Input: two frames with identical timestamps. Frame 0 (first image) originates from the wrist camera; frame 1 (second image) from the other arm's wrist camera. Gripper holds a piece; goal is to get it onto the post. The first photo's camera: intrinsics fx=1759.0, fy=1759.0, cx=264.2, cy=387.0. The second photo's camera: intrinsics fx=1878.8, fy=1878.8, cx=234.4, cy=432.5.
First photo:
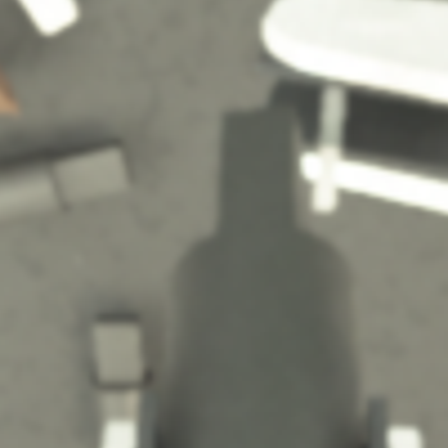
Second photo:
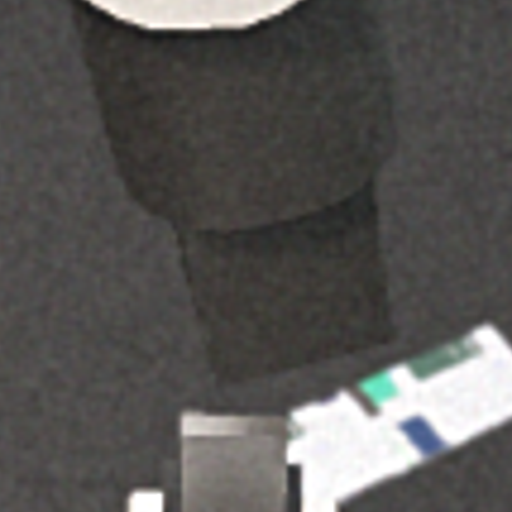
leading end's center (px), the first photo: [267, 155]
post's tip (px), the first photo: [326, 178]
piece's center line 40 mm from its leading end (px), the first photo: [262, 425]
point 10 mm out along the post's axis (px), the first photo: [322, 225]
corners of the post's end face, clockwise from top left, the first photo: [321, 146], [339, 148], [332, 209], [314, 207]
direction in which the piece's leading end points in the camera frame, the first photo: [0.01, -0.75, 0.66]
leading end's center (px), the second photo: [294, 330]
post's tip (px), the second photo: [235, 425]
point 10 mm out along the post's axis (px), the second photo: [237, 336]
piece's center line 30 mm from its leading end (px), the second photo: [237, 40]
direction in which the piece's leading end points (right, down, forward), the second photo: [0.15, 0.60, 0.78]
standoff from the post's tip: 3.8 mm
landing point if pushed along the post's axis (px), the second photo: [292, 362]
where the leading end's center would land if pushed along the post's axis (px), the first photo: [270, 138]
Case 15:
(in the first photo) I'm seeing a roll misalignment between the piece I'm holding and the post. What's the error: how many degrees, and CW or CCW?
13° CCW
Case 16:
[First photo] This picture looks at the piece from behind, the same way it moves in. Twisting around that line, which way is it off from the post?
Counterclockwise.
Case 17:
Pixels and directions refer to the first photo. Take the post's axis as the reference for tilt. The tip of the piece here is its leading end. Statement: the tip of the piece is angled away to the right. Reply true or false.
false
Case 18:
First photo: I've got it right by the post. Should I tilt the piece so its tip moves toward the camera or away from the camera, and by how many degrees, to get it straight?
Tip away from the camera, 10°
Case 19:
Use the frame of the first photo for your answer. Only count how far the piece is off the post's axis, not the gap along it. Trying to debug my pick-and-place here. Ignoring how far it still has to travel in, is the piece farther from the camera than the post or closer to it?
Closer
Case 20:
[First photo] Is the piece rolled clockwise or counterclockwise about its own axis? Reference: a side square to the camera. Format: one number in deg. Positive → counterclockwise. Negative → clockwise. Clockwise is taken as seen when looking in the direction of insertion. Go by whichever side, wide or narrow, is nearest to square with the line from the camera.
+10
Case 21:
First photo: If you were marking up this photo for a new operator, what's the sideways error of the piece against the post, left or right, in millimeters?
Left, 7.0 mm
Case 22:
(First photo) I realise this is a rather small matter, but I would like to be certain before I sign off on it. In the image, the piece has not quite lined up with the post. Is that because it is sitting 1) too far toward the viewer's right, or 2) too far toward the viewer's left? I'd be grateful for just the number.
2
